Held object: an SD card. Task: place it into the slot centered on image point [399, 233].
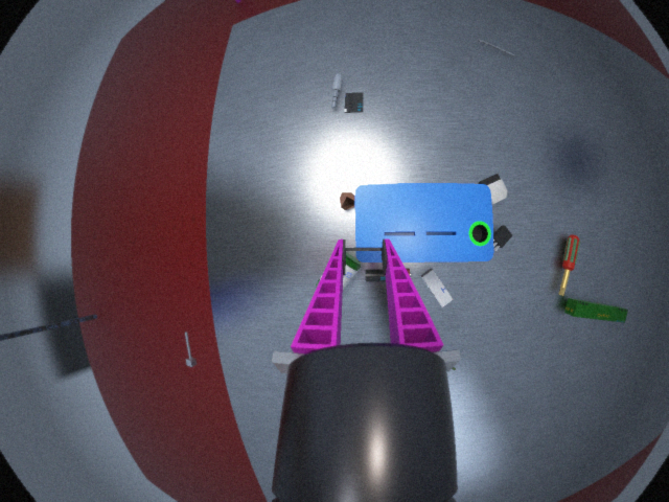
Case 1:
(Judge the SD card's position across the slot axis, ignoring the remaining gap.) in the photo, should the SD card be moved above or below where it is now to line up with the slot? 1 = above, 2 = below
1
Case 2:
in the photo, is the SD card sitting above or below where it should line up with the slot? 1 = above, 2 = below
2
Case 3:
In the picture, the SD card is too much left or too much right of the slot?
Too much left
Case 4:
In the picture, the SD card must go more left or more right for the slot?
More right
